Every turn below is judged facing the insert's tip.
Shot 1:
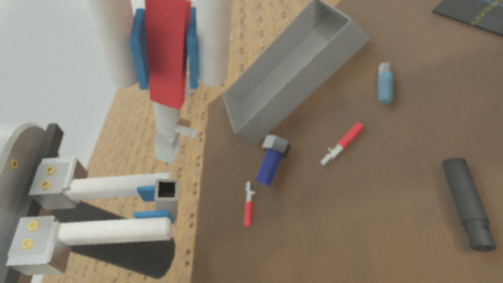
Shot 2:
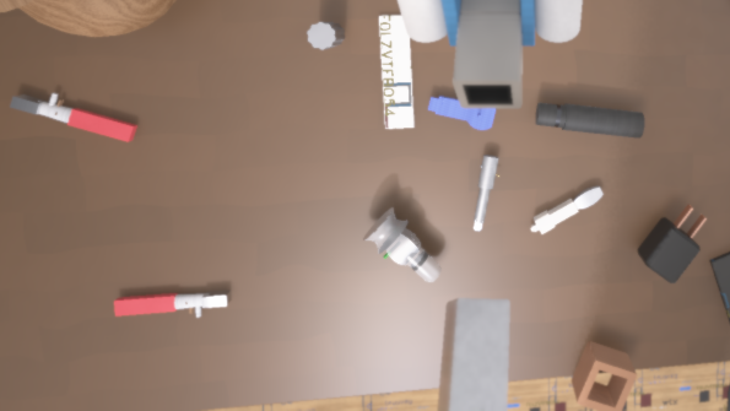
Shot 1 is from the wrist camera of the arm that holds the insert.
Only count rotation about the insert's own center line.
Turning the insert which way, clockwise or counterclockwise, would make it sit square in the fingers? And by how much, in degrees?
clockwise, 21°
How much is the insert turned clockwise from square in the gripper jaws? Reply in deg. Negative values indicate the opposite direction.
-21
